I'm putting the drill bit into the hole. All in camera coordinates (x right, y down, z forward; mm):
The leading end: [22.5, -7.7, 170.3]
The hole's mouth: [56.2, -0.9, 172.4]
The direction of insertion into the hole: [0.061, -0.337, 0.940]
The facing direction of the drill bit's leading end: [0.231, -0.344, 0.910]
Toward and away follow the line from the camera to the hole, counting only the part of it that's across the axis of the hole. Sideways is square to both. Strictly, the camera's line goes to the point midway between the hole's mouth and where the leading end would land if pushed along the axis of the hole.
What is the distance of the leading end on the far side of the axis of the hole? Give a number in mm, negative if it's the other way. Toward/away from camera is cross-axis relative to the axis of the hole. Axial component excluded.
-22.3

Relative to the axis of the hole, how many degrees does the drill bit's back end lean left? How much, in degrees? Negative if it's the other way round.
9

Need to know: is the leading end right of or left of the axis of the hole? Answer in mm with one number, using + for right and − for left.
-26.1
